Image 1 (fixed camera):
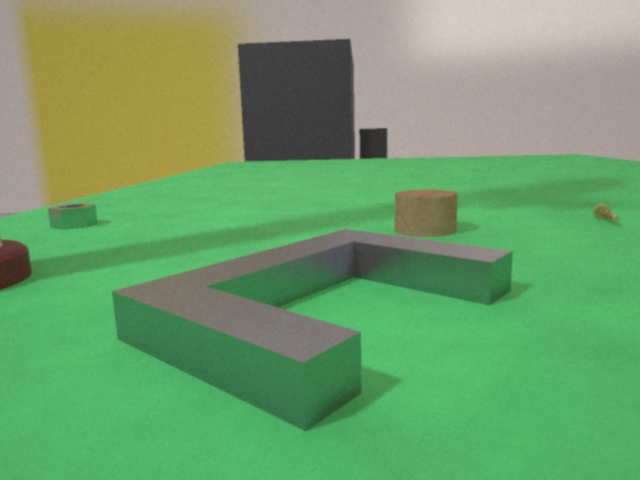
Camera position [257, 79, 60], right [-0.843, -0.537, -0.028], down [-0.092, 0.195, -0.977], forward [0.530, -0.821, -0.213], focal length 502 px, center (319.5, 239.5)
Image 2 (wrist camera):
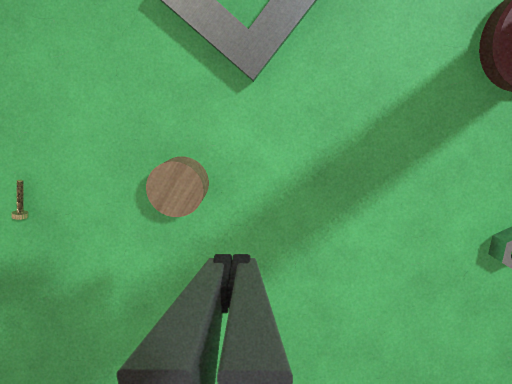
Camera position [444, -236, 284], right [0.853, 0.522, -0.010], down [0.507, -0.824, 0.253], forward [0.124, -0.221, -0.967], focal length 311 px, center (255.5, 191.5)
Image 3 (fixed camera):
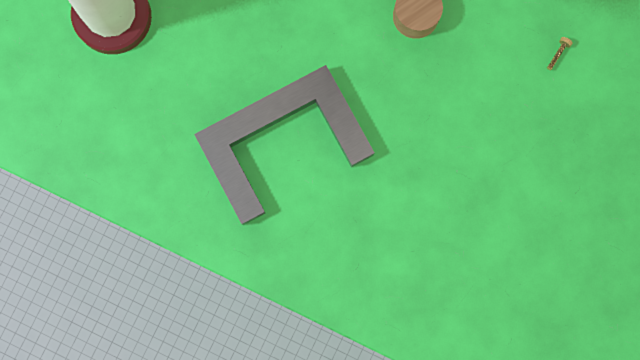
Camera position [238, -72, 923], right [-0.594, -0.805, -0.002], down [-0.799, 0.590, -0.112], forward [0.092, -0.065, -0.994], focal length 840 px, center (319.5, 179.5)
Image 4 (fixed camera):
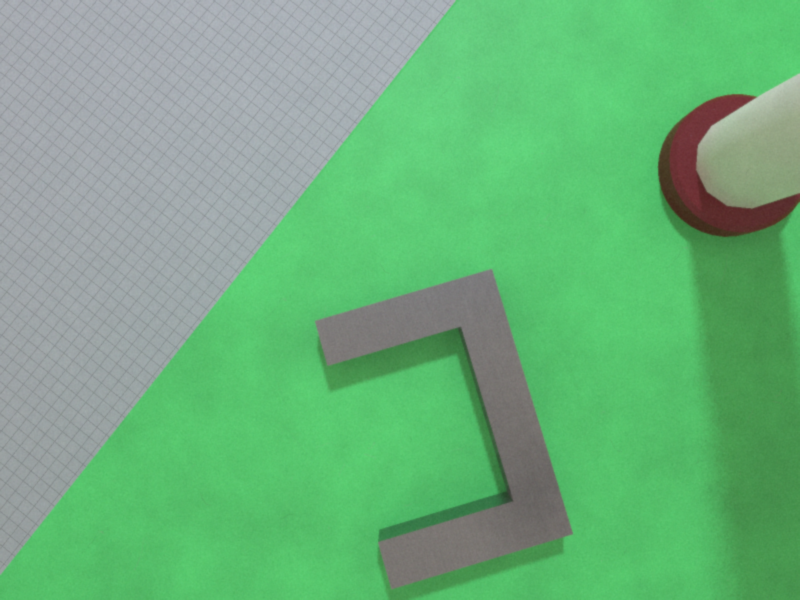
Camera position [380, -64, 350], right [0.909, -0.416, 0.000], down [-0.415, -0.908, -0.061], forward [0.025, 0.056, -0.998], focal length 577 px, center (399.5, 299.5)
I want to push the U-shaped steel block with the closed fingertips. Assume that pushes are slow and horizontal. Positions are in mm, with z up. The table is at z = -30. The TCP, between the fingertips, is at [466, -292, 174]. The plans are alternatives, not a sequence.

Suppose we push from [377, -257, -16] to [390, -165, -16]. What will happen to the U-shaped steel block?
It slides along with almost no turn.

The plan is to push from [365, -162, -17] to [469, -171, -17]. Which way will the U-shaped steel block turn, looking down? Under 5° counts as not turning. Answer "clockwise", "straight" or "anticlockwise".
anticlockwise
